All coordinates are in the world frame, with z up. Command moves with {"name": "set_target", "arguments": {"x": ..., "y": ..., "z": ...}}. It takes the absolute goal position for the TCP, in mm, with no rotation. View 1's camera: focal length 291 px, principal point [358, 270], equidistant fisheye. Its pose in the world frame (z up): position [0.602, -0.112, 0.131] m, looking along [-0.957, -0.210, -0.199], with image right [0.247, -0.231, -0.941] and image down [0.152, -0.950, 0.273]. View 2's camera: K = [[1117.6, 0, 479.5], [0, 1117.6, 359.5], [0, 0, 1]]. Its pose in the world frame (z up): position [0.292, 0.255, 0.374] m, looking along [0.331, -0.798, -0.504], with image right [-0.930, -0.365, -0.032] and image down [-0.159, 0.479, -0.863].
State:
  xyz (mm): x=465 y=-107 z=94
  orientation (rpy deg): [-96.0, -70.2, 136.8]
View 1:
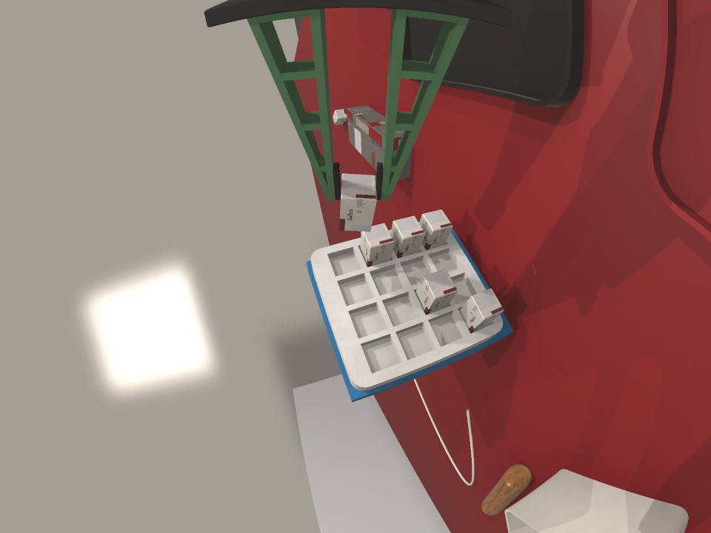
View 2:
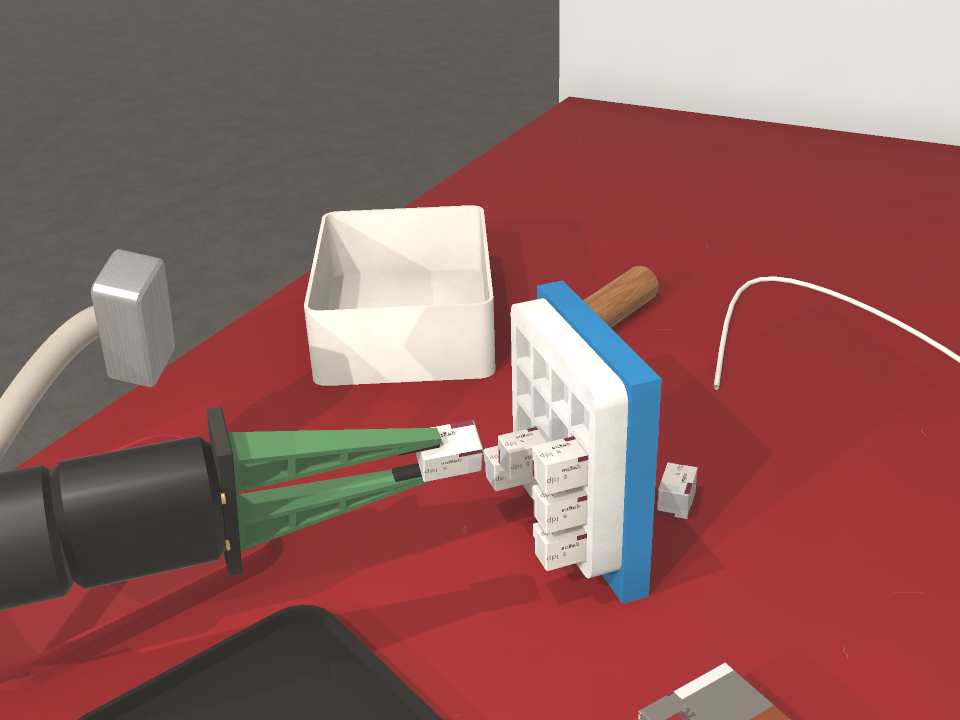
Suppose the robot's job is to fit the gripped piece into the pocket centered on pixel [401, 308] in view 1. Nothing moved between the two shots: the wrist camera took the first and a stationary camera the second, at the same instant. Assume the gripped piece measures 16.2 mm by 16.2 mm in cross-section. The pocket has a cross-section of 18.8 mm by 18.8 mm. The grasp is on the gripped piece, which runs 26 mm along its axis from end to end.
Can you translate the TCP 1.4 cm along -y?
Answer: {"name": "set_target", "arguments": {"x": 465, "y": -121, "z": 94}}
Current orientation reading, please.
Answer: [-96.0, -70.2, 136.8]
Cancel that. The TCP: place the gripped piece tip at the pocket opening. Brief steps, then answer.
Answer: Now at x=465 y=-107 z=94
Move by x=-9 y=-61 z=-18
x: 465 - 9 = 456
y: -107 - 61 = -168
z: 94 - 18 = 76
So: {"name": "set_target", "arguments": {"x": 456, "y": -168, "z": 76}}
